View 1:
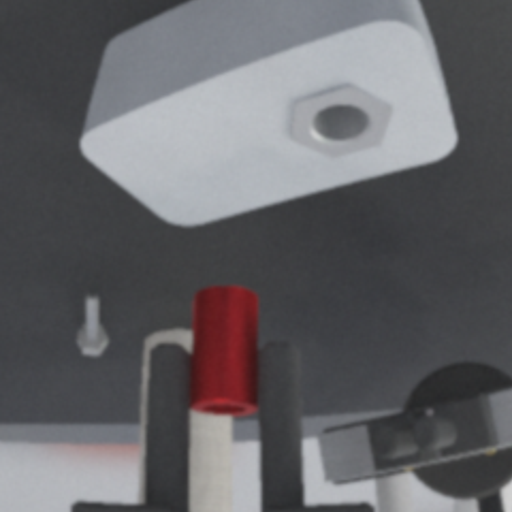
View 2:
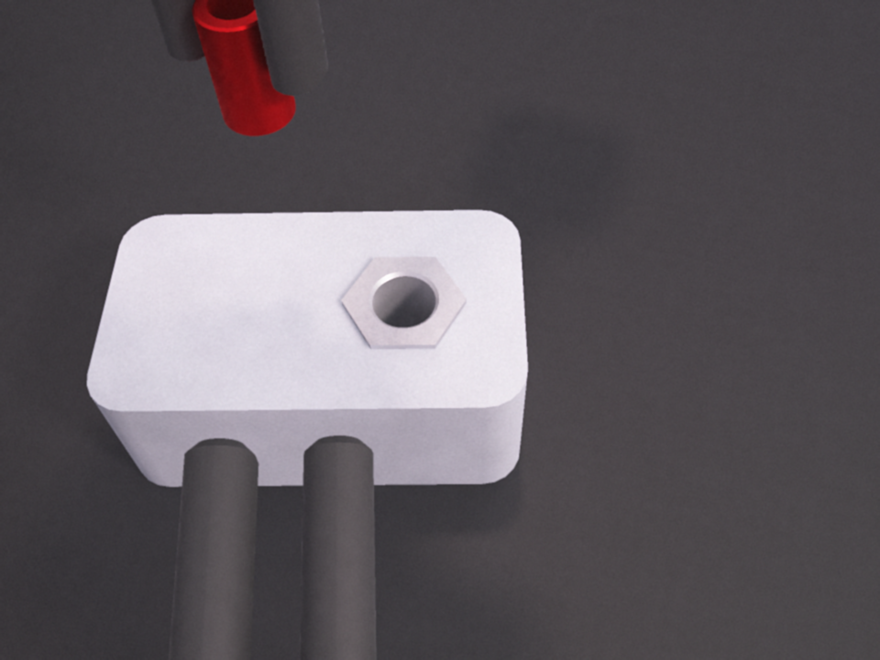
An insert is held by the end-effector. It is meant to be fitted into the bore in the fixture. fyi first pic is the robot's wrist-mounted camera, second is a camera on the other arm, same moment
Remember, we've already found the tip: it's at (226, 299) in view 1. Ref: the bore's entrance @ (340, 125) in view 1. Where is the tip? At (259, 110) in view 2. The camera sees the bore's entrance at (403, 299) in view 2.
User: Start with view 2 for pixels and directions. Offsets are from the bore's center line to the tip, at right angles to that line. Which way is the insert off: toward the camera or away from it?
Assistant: Away from the camera, 14.4 mm.
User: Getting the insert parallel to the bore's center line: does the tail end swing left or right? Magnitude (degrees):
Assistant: 0°
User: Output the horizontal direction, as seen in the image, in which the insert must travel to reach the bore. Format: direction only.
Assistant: right
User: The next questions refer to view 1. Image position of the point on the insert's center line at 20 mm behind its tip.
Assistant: (224, 397)
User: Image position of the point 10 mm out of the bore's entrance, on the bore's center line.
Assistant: (343, 158)
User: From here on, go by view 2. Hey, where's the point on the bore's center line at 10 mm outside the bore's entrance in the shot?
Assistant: (401, 270)
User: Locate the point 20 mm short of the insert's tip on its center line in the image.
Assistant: (235, 15)
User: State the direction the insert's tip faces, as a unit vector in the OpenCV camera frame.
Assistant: [0.03, 0.56, 0.83]
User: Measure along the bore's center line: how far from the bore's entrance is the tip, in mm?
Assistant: 44.0 mm
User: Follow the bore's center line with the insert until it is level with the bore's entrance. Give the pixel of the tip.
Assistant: (296, 263)
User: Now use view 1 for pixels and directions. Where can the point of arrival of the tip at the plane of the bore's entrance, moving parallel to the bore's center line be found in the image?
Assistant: (233, 129)
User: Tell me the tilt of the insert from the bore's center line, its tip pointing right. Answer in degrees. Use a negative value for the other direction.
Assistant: 0
